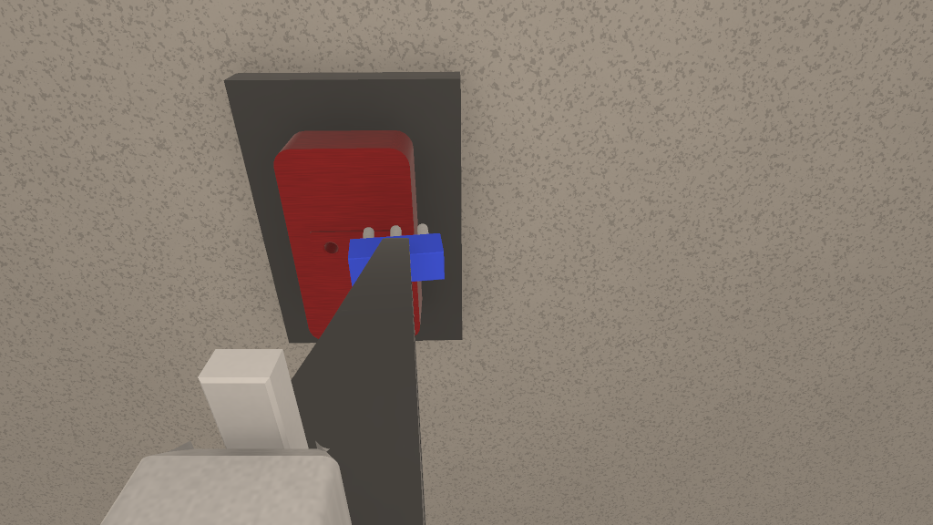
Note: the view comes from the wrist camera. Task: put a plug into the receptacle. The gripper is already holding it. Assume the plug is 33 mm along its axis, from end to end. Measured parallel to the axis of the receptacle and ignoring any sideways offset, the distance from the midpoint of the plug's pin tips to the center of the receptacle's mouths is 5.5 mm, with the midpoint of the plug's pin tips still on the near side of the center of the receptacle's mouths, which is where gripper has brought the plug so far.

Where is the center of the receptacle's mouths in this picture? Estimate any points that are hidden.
(356, 248)
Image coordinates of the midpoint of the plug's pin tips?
(395, 230)
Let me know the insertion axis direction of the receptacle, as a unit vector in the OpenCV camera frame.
[-0.03, -0.53, 0.85]
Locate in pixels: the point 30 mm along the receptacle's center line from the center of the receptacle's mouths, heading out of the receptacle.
(345, 284)
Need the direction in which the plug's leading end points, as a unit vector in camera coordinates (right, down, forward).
[-0.14, -0.53, 0.84]
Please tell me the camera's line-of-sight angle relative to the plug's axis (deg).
28°
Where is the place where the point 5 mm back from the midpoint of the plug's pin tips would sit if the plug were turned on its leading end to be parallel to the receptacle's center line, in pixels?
(394, 235)
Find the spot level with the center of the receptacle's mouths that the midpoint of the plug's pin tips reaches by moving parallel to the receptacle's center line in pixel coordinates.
(396, 224)
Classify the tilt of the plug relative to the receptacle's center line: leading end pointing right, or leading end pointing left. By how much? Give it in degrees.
Left, 6°
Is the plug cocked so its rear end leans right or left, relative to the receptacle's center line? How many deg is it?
Right, 6°
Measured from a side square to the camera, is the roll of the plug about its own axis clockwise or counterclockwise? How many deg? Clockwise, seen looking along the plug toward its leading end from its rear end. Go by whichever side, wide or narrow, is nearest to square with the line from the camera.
Counterclockwise, 2°
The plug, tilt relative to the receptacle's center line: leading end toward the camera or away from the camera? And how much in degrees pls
Away, 2°
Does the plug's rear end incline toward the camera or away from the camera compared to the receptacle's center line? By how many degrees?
Toward, 2°
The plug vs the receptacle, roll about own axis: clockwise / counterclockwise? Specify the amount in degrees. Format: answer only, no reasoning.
0°
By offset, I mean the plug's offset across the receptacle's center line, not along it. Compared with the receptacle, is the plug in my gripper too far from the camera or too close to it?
It's too close to the camera.
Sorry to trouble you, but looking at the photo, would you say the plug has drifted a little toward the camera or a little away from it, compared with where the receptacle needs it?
toward
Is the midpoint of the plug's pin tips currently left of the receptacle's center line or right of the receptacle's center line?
Right
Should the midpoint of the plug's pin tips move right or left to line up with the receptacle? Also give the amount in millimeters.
Left, 15.2 mm
